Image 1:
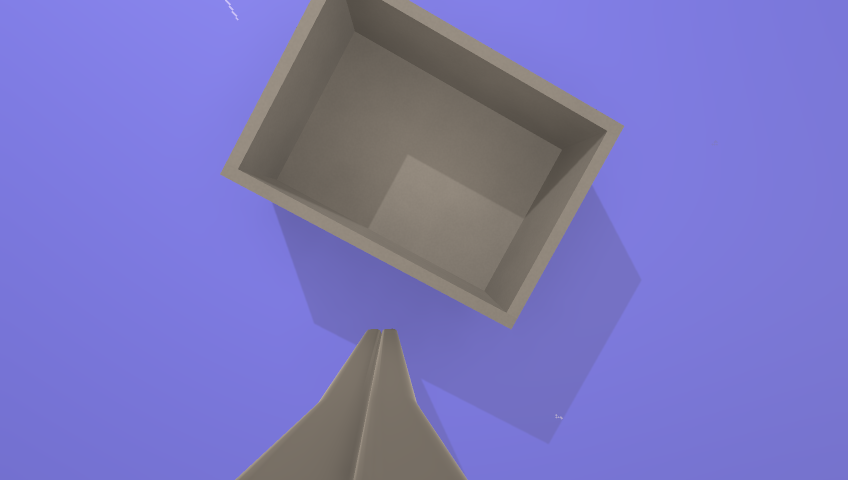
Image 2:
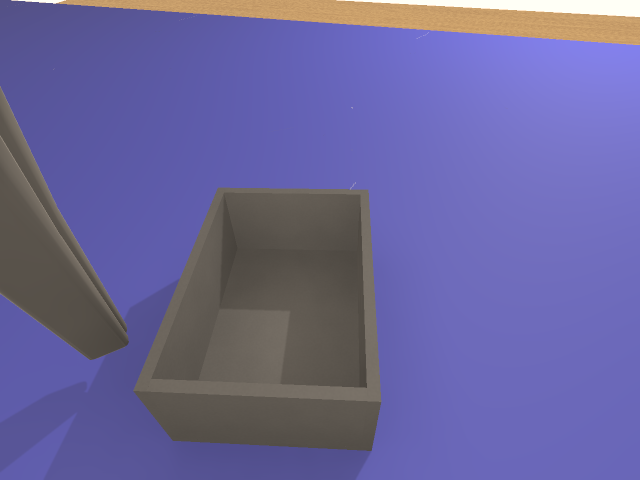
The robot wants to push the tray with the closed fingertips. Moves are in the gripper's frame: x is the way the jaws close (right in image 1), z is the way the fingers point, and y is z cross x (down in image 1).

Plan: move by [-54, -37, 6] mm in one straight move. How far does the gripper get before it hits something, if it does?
All the way
